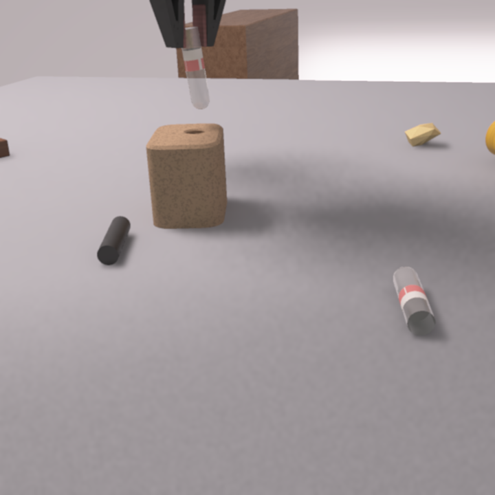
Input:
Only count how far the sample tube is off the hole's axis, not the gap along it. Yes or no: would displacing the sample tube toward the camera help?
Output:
Yes
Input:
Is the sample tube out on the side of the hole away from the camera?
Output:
Yes
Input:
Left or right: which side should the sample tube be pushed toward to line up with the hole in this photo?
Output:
left
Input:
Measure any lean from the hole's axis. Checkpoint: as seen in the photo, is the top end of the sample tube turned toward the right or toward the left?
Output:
left
